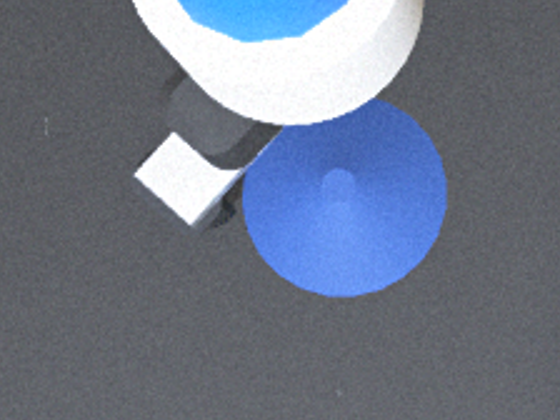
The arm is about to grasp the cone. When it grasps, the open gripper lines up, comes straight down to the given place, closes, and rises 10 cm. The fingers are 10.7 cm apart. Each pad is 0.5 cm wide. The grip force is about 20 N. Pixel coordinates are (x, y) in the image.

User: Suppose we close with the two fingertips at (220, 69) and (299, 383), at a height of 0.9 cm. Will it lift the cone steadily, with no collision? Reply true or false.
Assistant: false
